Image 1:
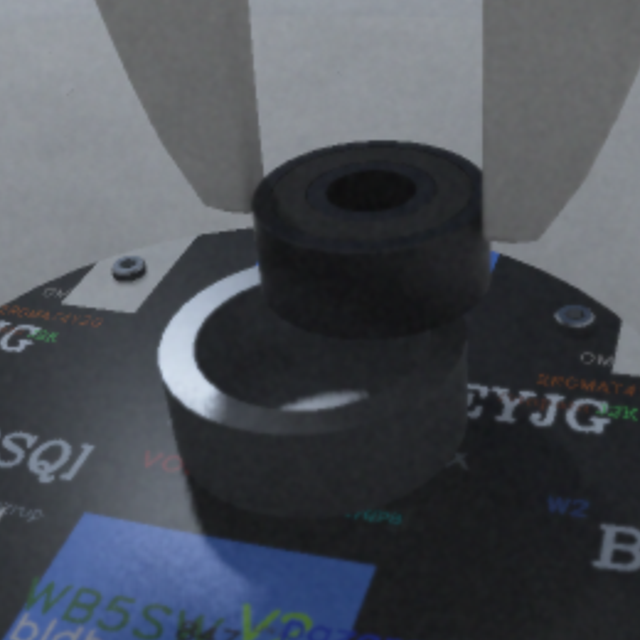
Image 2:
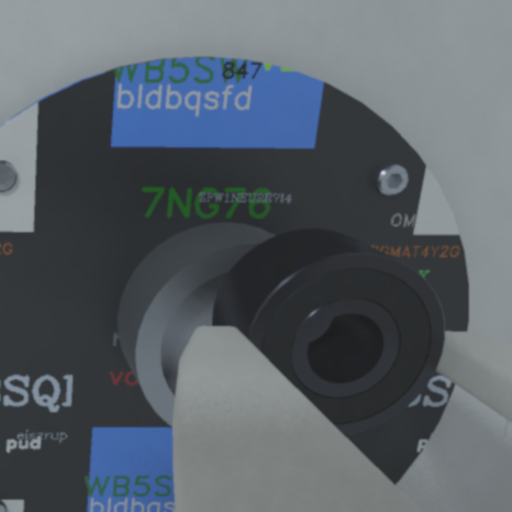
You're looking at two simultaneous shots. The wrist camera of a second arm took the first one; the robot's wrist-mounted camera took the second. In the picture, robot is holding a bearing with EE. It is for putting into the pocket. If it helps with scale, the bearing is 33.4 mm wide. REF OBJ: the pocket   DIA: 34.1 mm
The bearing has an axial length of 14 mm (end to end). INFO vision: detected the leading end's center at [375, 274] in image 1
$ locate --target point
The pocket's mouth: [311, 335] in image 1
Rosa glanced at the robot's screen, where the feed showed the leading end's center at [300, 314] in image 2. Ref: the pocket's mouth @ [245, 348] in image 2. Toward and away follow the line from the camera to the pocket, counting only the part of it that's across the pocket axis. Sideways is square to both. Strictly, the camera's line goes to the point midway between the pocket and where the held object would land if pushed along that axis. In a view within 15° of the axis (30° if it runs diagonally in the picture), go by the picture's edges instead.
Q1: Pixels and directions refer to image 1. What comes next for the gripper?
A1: Shift the bearing 10.0 mm left and 6.7 mm to the near side. Then guide it straight in.
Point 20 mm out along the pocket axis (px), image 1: [298, 210]
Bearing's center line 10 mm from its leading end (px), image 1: [372, 213]
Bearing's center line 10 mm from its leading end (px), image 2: [332, 338]
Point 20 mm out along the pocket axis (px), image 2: [300, 406]
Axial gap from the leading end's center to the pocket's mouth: 5.1 mm
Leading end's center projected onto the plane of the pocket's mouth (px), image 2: [286, 303]
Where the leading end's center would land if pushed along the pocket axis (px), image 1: [377, 303]
